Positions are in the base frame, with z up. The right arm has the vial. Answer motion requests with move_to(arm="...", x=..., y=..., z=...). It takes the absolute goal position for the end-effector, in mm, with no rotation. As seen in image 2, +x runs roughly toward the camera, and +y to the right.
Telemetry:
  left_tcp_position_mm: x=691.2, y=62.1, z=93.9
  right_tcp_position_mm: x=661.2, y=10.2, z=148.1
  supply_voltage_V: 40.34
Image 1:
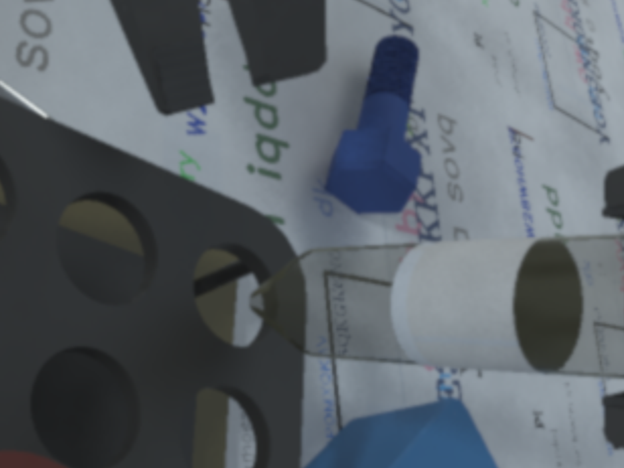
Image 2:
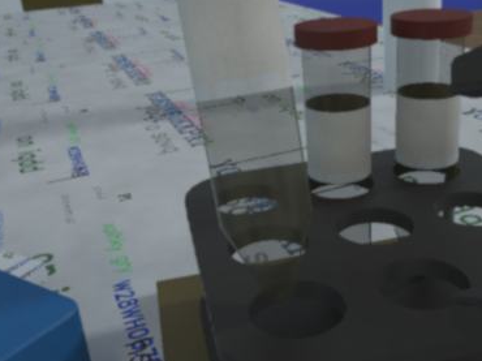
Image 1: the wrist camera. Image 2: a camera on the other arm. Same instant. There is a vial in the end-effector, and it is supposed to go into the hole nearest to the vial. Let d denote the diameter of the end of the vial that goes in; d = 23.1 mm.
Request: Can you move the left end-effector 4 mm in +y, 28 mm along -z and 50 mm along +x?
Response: move_to(arm="left", x=741.2, y=66.1, z=65.9)
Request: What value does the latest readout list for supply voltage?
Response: 40.34 V
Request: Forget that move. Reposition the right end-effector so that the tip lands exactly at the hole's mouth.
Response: move_to(arm="right", x=661.5, y=14.5, z=144.8)
